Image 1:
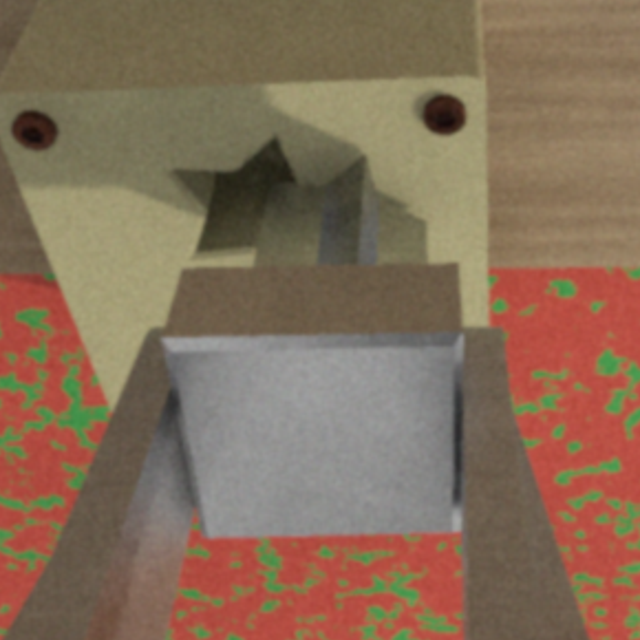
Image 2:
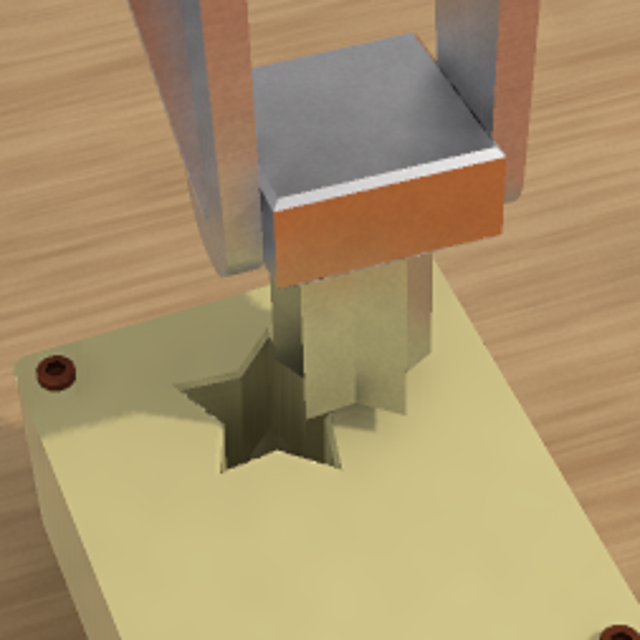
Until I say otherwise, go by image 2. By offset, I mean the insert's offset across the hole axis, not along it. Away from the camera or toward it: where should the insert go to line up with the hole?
Toward it
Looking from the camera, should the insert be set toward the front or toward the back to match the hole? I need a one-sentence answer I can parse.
It should be set toward the front.
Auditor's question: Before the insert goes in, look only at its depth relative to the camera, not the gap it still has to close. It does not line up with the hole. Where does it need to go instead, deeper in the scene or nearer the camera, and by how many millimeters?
Nearer the camera, 4.2 mm
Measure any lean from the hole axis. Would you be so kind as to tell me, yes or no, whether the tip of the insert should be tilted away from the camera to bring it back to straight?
Yes
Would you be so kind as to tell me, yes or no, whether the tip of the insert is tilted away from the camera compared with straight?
No
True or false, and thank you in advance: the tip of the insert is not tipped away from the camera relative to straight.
True
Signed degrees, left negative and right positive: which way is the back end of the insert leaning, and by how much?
-2°
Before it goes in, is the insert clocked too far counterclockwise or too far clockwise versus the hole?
clockwise
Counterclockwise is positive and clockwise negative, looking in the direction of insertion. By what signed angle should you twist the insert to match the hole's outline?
+2°
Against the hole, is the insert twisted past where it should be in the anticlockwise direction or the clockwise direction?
clockwise
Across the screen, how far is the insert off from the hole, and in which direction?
11.4 mm to the right
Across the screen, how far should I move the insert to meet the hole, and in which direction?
11.4 mm to the left
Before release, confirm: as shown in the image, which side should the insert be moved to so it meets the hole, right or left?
Left
